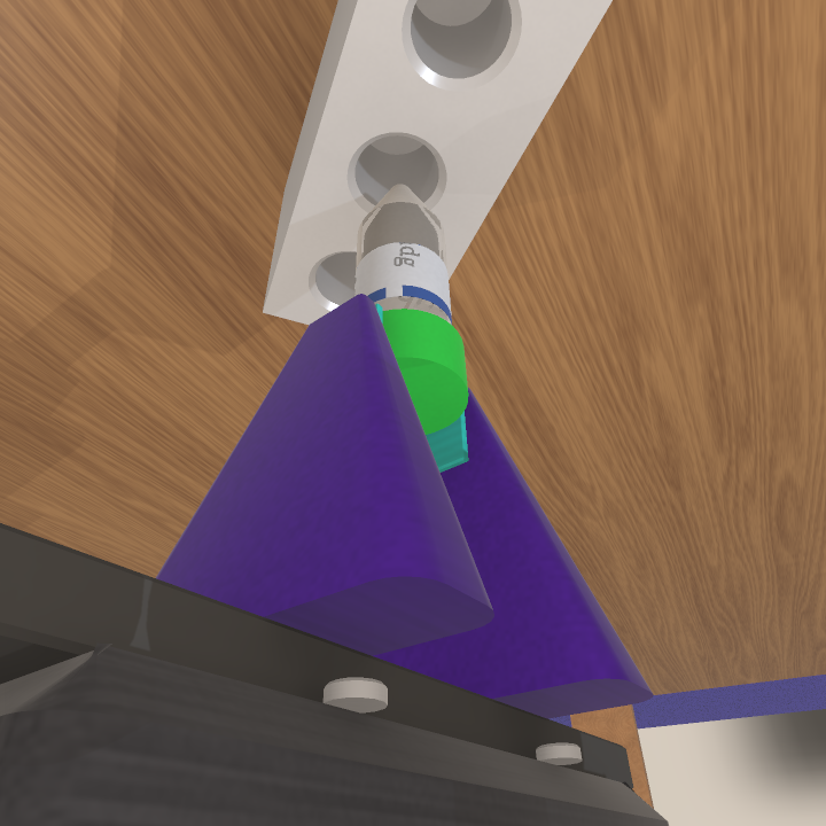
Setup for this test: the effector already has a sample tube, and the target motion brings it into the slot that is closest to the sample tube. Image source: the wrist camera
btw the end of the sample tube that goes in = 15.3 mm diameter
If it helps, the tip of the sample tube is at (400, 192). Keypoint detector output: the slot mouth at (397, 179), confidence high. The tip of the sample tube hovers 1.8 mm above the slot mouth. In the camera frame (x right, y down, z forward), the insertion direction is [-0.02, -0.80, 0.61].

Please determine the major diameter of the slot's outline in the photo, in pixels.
84 px
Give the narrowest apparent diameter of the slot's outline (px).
75 px
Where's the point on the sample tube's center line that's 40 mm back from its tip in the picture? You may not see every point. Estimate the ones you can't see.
(402, 349)
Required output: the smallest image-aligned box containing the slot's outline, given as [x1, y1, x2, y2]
[354, 139, 439, 215]
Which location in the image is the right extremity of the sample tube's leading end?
(410, 192)
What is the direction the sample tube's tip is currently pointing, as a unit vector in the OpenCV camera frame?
[-0.02, -0.80, 0.60]
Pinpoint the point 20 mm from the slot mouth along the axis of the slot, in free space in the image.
(397, 247)
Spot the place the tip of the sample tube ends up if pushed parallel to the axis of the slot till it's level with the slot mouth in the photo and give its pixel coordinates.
(400, 187)
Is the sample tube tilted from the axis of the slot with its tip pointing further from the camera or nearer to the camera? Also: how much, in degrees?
0°
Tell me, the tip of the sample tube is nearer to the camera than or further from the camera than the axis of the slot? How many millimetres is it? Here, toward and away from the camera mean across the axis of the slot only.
further, 1.6 mm
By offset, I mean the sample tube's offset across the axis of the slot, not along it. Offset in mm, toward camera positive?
-1.6 mm
